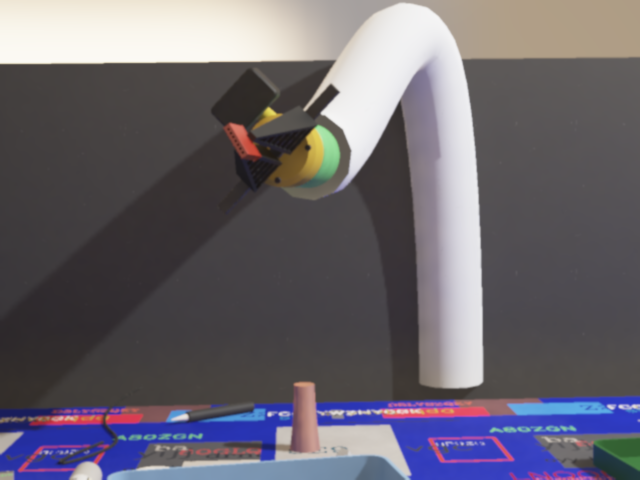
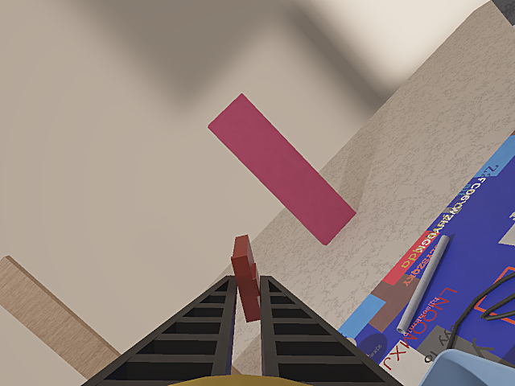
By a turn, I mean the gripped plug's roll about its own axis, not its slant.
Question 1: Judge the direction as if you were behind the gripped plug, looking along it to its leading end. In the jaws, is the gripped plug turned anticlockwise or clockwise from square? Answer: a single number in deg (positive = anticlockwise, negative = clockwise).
+13
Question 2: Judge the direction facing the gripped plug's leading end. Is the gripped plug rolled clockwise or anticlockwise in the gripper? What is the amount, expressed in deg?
clockwise, 13 deg
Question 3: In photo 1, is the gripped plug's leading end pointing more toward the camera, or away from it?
toward
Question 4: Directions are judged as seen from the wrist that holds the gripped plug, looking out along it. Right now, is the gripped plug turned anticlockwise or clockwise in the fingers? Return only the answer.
anticlockwise
